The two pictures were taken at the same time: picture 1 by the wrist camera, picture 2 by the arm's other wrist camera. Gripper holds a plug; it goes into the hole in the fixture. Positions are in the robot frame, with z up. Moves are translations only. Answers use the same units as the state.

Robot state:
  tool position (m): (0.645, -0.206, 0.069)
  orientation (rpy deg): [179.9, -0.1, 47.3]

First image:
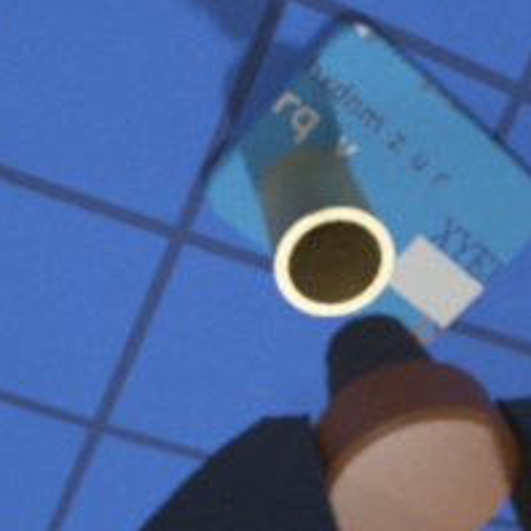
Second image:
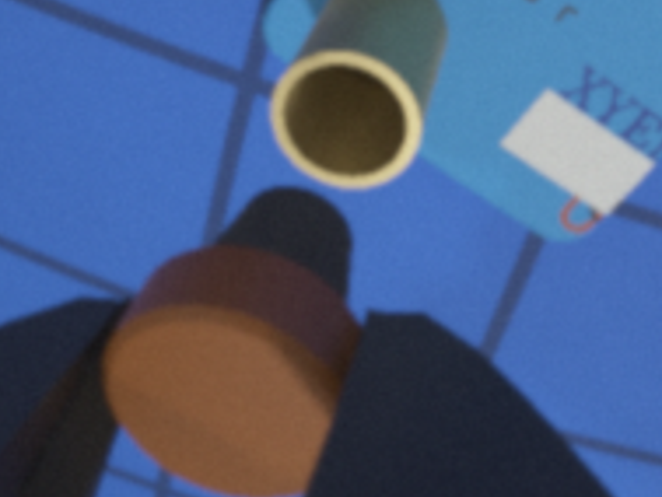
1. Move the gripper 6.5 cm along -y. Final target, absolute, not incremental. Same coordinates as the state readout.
(0.645, -0.271, 0.069)

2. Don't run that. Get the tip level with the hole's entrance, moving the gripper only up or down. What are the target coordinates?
(0.645, -0.206, 0.041)
